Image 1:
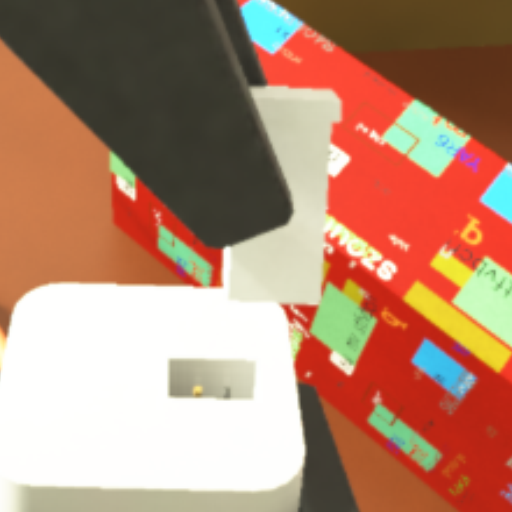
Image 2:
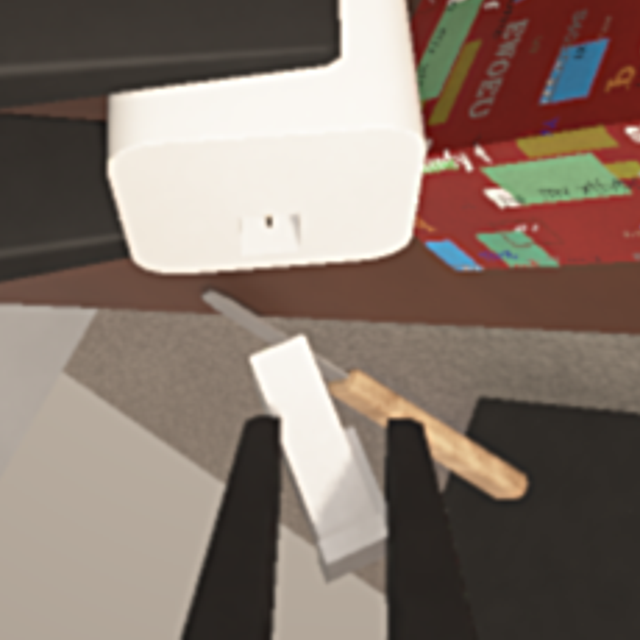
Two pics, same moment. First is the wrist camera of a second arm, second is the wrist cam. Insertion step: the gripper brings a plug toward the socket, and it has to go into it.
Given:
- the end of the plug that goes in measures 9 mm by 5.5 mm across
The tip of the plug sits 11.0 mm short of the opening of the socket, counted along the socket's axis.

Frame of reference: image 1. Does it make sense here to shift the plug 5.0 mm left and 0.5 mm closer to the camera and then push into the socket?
No. Tilt the plug's rear end 18 deg closer to the camera, pivoting on its tip. Then make that move, and guide it straight in.

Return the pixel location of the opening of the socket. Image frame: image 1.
[213, 378]

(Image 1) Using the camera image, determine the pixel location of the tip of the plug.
[270, 293]

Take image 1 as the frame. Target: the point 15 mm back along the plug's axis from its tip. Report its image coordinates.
[279, 144]

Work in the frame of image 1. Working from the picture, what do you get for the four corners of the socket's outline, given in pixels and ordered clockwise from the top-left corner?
[167, 356], [257, 359], [261, 401], [167, 398]

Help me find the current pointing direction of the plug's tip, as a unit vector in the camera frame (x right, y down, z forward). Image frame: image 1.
[-0.05, 0.99, 0.11]

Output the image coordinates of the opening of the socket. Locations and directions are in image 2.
[270, 235]

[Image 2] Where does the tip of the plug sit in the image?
[277, 358]

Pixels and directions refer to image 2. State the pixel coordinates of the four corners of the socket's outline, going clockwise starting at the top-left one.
[238, 217], [299, 213], [300, 251], [242, 255]

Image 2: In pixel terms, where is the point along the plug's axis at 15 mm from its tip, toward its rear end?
[335, 506]

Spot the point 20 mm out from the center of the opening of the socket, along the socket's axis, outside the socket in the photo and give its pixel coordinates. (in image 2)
[282, 438]

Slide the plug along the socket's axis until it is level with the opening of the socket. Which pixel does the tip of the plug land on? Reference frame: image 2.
[271, 254]

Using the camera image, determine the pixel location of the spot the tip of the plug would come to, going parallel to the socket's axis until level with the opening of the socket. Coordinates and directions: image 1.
[262, 379]
